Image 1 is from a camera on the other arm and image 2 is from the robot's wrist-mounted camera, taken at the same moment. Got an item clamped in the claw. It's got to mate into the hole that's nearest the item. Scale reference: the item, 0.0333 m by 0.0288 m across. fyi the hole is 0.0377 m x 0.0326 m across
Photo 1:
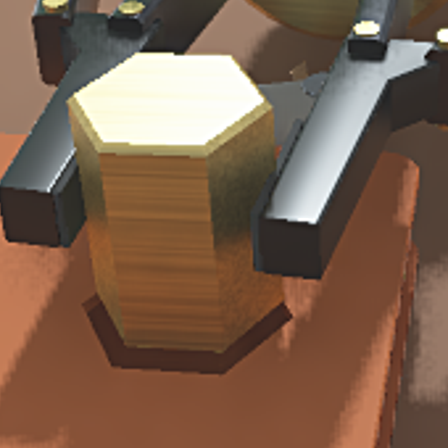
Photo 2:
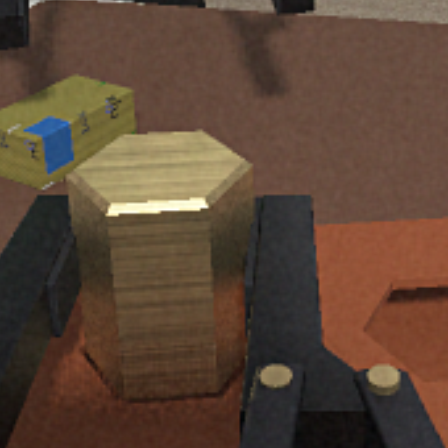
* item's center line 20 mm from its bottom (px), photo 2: [167, 263]
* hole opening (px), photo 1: [186, 310]
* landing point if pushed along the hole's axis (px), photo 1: [190, 301]
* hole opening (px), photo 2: [175, 342]
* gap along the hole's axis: 0.0003 m
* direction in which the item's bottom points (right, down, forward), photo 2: [0.00, 0.92, 0.38]
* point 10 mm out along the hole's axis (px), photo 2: [172, 301]
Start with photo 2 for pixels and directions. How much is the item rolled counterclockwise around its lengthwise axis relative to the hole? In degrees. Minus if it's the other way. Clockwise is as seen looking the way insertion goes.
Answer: 1
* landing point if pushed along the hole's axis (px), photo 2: [173, 351]
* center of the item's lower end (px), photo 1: [190, 300]
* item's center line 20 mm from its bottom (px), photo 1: [180, 206]
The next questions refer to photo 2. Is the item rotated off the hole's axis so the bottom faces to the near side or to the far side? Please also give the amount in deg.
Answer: 1° to the near side
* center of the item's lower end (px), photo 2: [173, 350]
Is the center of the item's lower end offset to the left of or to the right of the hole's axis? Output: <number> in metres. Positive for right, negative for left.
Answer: -0.0004
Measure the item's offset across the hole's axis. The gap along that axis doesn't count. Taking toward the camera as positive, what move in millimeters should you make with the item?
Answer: -2.5 mm
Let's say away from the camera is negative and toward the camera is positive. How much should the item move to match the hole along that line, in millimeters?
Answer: -2.5 mm
